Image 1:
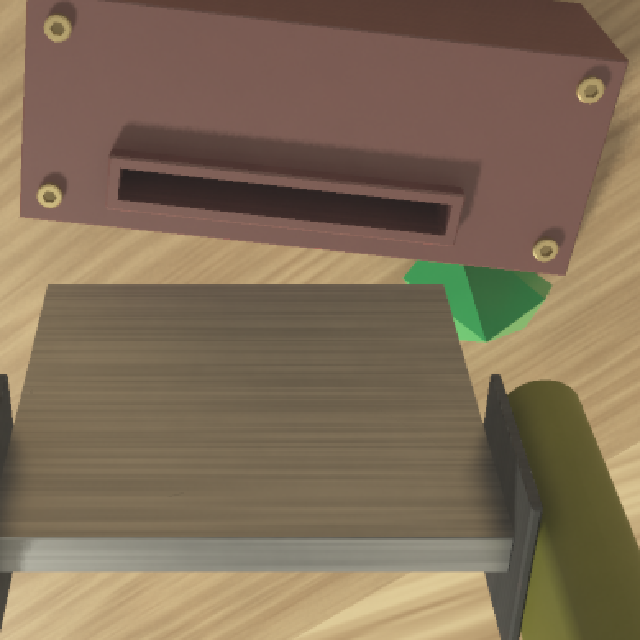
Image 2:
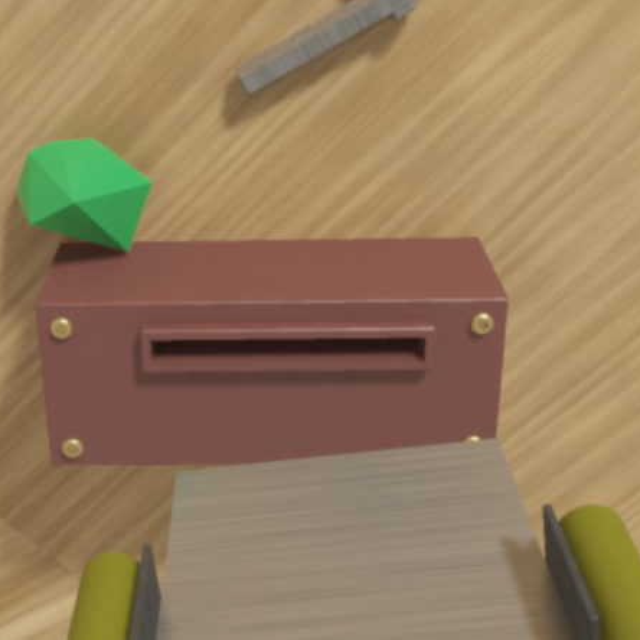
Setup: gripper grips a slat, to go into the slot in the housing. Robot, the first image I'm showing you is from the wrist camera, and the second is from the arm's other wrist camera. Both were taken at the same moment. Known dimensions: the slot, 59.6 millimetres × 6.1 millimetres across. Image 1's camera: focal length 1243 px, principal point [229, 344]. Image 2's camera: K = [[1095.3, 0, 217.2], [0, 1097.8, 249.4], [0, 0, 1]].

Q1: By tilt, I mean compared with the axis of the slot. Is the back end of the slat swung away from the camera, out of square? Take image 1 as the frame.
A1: Yes
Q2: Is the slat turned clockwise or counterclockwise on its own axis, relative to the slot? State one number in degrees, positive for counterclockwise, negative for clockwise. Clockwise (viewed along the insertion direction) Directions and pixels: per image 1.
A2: 7
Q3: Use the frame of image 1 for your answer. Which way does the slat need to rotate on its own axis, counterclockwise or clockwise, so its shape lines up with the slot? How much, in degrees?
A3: 7° clockwise
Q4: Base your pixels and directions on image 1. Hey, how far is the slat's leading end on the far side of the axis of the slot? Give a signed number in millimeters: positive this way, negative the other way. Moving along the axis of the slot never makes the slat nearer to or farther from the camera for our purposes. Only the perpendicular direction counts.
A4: -3.5
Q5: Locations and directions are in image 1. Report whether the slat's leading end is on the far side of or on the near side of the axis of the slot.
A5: Near side
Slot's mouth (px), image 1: [285, 202]
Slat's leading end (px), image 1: [245, 298]
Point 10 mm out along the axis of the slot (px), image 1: [287, 227]
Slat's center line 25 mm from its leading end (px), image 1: [247, 395]
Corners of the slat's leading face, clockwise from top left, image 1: [47, 283], [443, 283], [439, 313], [50, 313]
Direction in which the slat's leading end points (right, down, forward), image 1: [0.00, -0.55, 0.84]
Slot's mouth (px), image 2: [287, 351]
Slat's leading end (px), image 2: [336, 467]
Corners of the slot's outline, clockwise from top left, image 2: [149, 340], [426, 337], [424, 362], [151, 364]
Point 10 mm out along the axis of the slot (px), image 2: [288, 374]
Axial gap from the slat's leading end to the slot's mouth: 40.5 mm
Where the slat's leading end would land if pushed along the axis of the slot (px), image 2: [323, 359]
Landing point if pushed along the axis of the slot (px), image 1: [243, 187]
